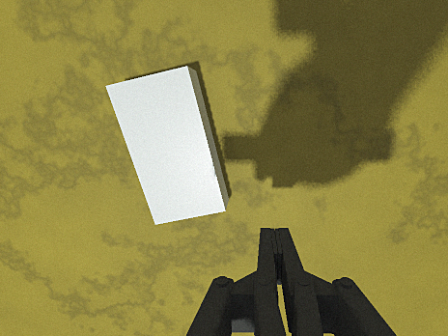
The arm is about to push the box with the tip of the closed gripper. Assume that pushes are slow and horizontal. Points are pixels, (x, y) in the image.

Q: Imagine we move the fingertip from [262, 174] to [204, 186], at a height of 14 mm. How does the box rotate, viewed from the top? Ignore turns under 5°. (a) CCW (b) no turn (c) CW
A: c
